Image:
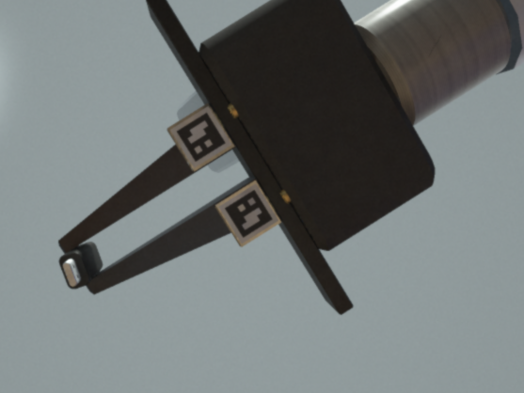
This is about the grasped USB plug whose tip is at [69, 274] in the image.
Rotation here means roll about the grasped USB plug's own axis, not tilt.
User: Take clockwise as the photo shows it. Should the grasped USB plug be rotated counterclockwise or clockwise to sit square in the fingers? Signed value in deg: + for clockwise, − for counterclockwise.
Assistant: -13
